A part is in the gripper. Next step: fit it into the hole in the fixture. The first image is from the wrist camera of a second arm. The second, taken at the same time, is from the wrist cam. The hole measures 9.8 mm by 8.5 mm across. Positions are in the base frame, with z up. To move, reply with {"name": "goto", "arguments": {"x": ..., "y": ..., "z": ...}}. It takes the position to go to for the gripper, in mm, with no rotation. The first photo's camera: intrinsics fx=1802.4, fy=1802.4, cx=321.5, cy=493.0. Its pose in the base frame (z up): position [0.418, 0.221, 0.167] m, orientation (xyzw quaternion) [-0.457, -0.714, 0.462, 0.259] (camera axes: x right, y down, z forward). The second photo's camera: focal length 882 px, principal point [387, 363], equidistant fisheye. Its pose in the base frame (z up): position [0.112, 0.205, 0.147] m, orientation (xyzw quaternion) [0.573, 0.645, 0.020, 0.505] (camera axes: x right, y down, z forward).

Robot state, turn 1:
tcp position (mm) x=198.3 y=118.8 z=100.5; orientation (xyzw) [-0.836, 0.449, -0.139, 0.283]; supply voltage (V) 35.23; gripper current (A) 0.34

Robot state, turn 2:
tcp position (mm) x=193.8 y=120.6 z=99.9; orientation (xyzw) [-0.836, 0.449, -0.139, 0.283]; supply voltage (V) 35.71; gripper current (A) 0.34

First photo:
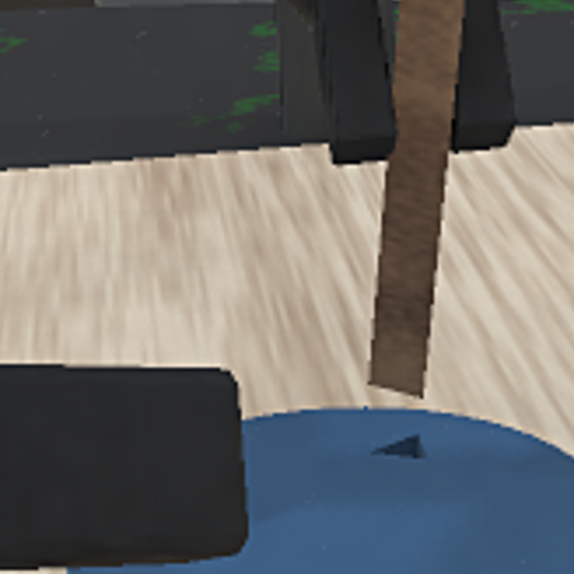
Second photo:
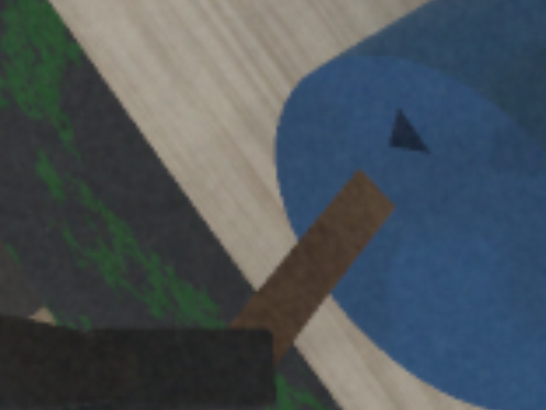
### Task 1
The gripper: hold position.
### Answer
{"name": "goto", "arguments": {"x": 193.8, "y": 120.6, "z": 99.9}}
